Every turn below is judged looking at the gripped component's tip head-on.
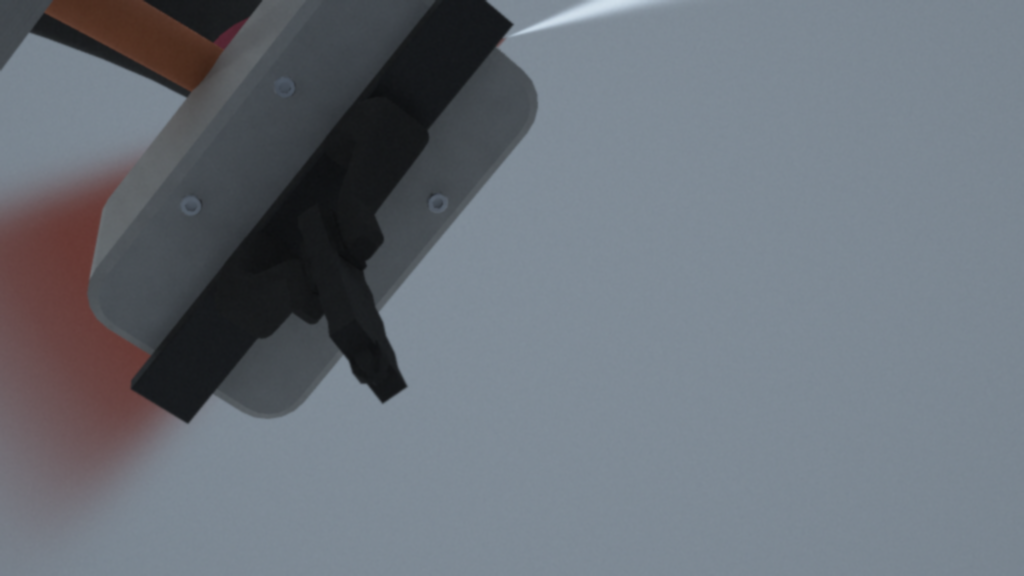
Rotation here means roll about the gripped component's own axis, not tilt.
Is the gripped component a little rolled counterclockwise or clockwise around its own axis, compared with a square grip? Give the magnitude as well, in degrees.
Clockwise, 17°
